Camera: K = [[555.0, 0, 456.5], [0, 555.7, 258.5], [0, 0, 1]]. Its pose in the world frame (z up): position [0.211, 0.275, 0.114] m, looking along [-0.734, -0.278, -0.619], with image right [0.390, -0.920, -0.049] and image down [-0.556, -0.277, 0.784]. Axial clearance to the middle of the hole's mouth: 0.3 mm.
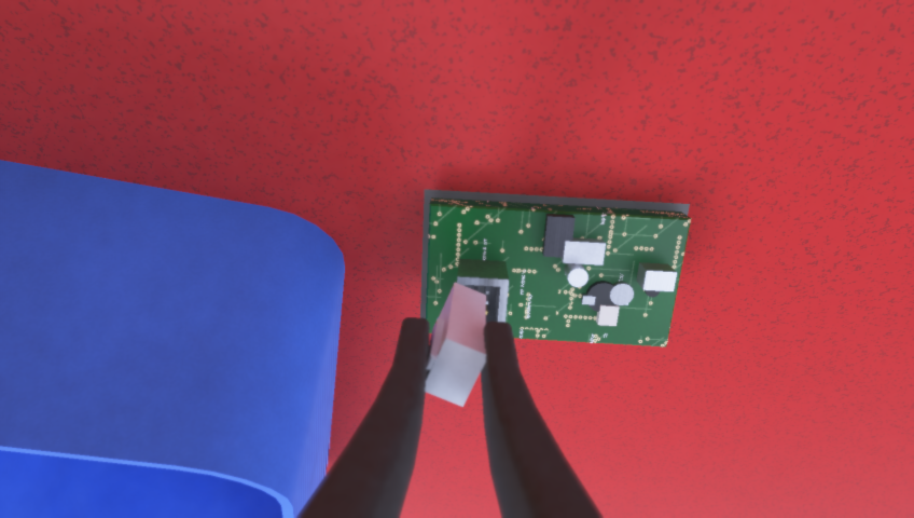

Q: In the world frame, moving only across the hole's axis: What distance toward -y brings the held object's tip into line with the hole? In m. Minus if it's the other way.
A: +0.0040

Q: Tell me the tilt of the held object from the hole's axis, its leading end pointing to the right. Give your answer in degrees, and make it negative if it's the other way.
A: +1

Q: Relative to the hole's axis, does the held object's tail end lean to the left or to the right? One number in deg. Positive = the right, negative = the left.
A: -1

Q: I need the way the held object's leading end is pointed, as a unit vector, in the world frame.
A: [-0.50, -0.22, -0.84]

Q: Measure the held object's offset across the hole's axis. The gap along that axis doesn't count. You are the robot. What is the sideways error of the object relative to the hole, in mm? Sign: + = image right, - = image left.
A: -4.4 mm

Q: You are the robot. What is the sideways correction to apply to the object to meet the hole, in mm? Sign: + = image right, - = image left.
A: +4.4 mm

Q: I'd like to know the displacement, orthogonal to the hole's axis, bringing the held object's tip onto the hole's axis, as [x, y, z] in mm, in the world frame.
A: [1.7, -4.0, -0.1]

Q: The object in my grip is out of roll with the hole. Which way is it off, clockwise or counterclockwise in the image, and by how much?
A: Clockwise, by 20°.

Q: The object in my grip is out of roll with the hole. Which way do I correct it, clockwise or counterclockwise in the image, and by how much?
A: Counterclockwise, by 20°.

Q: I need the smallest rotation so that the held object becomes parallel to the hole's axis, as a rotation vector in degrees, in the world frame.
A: [1, 0, -1]

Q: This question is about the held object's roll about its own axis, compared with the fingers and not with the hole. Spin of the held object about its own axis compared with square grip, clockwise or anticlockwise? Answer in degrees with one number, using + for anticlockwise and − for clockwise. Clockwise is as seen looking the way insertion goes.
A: -20

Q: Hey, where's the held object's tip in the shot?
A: (461, 306)

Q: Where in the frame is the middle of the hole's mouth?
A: (481, 306)

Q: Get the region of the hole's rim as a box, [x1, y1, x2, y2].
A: [462, 284, 500, 328]

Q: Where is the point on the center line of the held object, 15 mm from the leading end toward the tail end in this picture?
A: (458, 336)

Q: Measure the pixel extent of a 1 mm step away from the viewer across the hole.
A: 4.1

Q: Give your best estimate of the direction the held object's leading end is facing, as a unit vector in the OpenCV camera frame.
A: [0.05, -0.32, 0.95]

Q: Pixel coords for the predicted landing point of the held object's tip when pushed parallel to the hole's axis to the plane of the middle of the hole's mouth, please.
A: (461, 306)

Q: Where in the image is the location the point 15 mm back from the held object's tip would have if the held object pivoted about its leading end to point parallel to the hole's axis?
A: (460, 336)

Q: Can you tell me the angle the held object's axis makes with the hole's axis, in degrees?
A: 1
